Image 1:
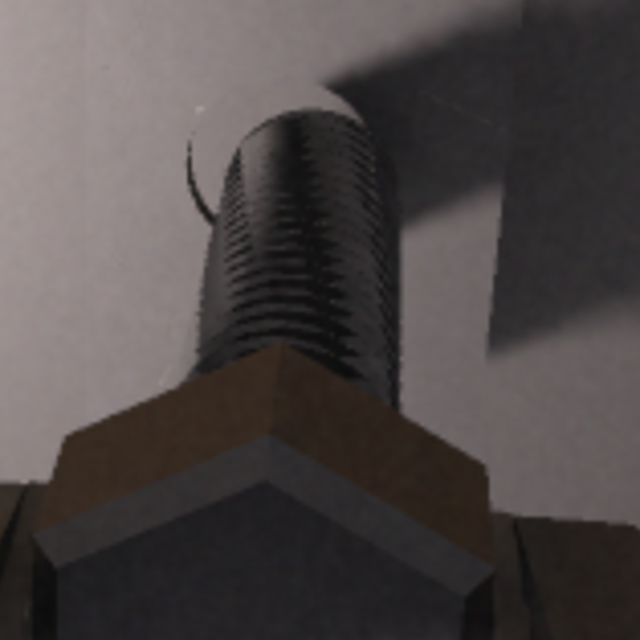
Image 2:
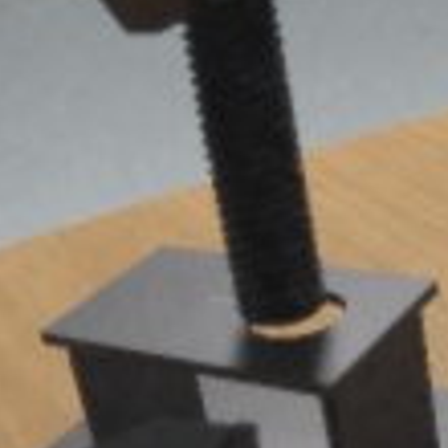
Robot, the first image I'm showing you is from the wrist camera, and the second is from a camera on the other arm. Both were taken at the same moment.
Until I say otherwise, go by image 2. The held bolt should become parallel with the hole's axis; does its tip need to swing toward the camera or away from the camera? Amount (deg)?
Toward, 2°

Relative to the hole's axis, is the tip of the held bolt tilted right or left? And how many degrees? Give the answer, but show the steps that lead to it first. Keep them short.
Tip at x=283, y=306
50 mm back along its center line: x=230, y=28
If it were straight, that would be at x=235, y=25
The difference has a component of 5.5 px left
At about 6.36 px/mm, that's 5.5 / 6.36 = 0.9 mm
Its back end leans asin(0.9 / 50) = 1° that way, so its tip points right
Answer: Right, 1°

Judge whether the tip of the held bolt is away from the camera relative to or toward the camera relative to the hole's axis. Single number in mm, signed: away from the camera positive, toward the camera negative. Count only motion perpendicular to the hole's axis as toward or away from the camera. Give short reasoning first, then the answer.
Image 2: tip at x=283, y=306, hole at x=296, y=312
Image 1: tip at x=312, y=189, hole at x=282, y=171
Let g be the gap along the axis, d the offset away from image 2's camera, and s the offset to the right in image 2
s ≈ -2.2 mm
In image 2 it looks 1.3 mm out along the axis: 0.9 g + 0.44 d = 1.3
In image 1 it looks 3.0 mm across the axis (right is positive): -0.68 d - 0.74 s = 3.0
Solving: g = 2.4 mm, d = -2.0 mm
Answer: -2.0
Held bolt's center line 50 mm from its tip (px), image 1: x=278, y=483
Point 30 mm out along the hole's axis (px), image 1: x=245, y=318
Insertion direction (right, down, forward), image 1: [0.08, -0.42, 0.91]
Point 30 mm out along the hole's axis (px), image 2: x=269, y=151
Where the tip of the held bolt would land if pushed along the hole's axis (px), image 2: x=285, y=319
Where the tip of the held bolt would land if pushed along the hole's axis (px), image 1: x=314, y=178

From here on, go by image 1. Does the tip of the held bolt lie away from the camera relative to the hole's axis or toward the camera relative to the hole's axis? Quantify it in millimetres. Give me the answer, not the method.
0.0 mm

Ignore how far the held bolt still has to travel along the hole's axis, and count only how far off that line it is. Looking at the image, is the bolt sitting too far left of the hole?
No

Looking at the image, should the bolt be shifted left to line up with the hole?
Yes
